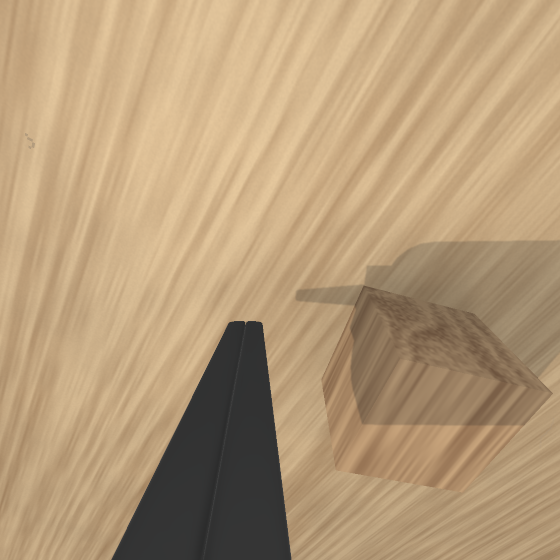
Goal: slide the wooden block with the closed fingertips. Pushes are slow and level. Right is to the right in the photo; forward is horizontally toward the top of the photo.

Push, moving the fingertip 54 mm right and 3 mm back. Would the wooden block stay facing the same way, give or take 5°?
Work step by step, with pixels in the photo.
The push goes from [246, 326] to [415, 332].
In the photo, it goes mostly right.
The center of mass is at [411, 385].
The push's line passes above the center of mass.
Pushing right, above the center of mass, turns it clockwise.
Answer: No

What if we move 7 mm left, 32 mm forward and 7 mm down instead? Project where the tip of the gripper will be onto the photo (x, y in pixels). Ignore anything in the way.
[217, 220]

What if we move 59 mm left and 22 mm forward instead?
[35, 263]

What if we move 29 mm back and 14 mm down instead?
[252, 366]

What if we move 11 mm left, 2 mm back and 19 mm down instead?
[221, 300]

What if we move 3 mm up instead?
[245, 331]

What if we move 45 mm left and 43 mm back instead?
[130, 420]
